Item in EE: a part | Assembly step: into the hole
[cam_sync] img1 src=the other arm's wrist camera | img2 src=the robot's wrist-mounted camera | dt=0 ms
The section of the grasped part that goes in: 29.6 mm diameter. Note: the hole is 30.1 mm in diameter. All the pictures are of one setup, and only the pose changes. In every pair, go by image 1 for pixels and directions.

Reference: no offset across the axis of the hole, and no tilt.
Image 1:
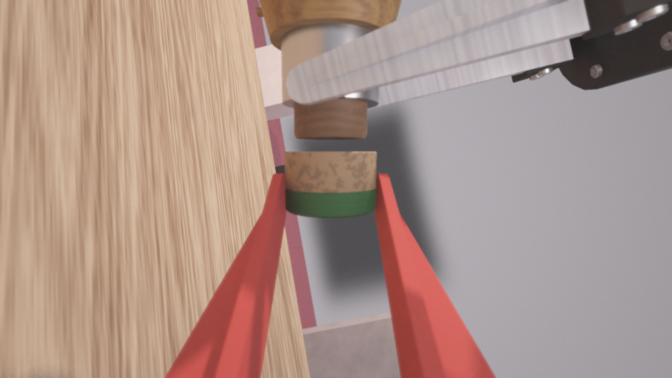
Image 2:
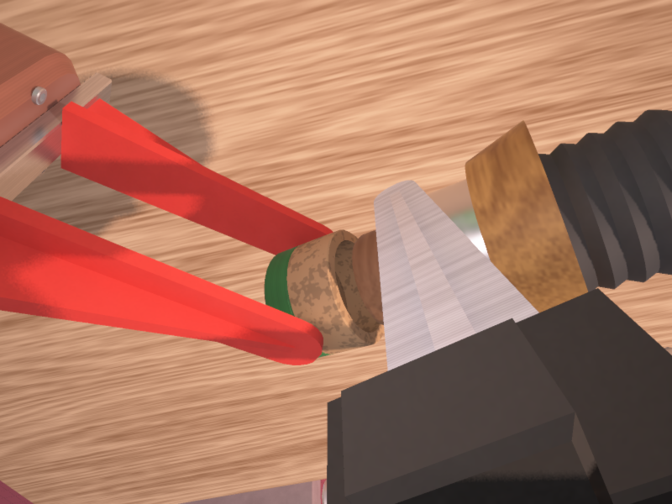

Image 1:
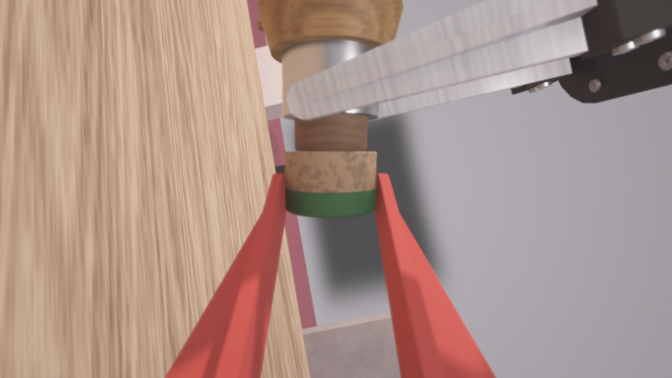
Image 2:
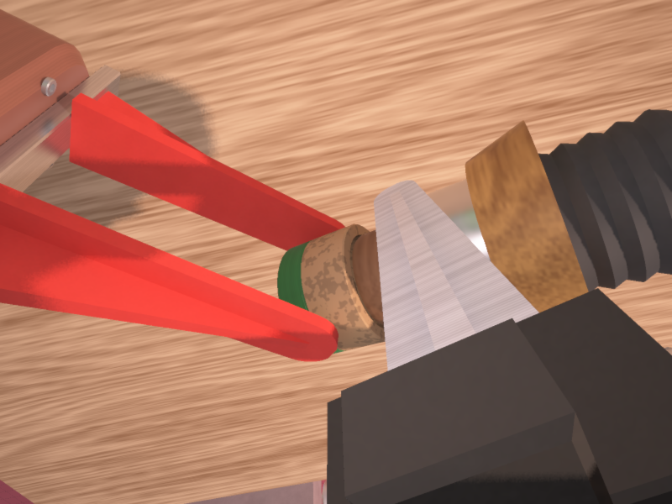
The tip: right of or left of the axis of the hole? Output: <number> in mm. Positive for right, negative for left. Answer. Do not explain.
0
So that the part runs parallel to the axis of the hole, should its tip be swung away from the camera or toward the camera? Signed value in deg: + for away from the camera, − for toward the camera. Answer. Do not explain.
0
